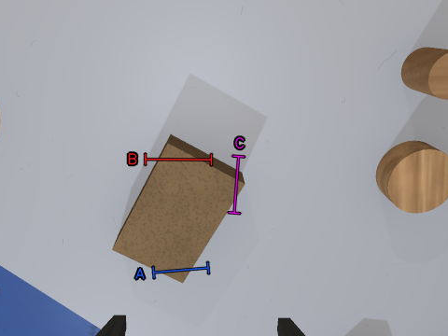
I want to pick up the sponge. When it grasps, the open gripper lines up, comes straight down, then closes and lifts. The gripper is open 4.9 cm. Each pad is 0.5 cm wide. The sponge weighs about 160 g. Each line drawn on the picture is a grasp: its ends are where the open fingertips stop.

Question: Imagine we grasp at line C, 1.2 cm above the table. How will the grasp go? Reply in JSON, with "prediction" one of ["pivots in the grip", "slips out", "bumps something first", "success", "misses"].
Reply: {"prediction": "slips out"}
